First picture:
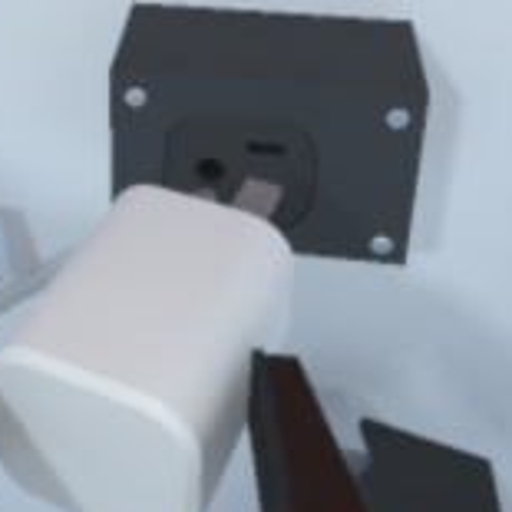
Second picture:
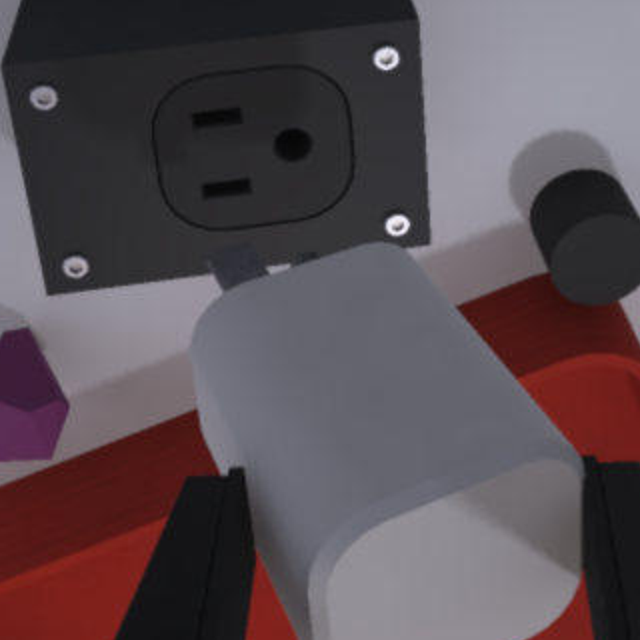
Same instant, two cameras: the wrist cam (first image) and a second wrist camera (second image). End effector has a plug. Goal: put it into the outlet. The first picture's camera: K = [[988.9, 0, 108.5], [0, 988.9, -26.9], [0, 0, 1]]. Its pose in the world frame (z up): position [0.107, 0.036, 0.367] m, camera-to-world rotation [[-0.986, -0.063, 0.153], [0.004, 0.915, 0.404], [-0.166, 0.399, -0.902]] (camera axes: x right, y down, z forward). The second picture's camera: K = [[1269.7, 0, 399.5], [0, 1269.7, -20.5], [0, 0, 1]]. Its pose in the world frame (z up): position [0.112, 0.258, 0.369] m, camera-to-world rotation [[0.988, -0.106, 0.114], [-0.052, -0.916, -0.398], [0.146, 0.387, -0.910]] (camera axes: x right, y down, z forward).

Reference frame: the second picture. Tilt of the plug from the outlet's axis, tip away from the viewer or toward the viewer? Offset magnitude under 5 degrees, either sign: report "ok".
ok
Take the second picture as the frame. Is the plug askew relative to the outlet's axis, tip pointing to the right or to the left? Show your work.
Tip at (265, 276)
50 mm back along its center line: (420, 518)
If it were straight, that would be at (289, 557)
The difference has a component of 135.0 px to the right
At about 9.28 px/mm, that's 135.0 / 9.28 = 14.5 mm
Its tail end leans asin(14.5 / 50) = 17° that way, so its tip points to the left
So: left
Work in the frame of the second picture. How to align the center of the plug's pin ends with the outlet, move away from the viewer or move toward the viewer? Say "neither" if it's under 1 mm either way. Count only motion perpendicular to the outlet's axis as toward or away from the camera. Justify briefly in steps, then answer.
The second picture: tip at (265, 276), outlet at (255, 149)
The first picture: tip at (236, 205), outlet at (238, 173)
Let g be the gap along the axis, d the offset away from the second picture's camera, and s the offset to the right in the second picture
s ≈ 0.0 mm
In the second picture it looks 17.9 mm out along the axis: 0.51 g + 0.86 d = 17.9
In the first picture it looks 5.9 mm out along the axis: 0.57 g - 0.82 d - 0.01 s = 5.9
Solving: g = 21.7 mm, d = 7.9 mm
So: toward
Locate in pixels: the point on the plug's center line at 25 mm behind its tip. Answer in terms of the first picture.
(184, 292)
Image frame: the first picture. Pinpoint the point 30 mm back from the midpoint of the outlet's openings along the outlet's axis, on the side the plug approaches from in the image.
(230, 271)
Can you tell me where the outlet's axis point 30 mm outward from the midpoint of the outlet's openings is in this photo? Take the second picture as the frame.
(264, 263)
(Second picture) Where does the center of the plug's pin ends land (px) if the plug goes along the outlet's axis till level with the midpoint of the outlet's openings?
(258, 193)
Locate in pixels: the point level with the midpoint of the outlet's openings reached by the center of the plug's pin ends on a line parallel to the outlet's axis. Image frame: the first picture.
(241, 140)
